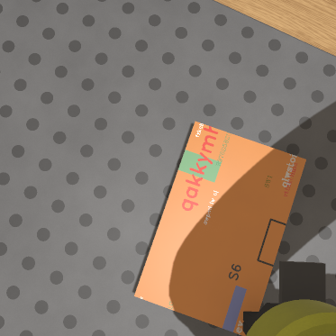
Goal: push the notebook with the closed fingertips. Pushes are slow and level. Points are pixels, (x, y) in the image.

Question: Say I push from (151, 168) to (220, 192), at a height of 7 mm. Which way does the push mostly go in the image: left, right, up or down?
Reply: right

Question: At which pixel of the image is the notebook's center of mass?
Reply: (220, 226)

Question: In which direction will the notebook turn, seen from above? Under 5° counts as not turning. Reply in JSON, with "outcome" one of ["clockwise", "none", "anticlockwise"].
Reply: {"outcome": "clockwise"}
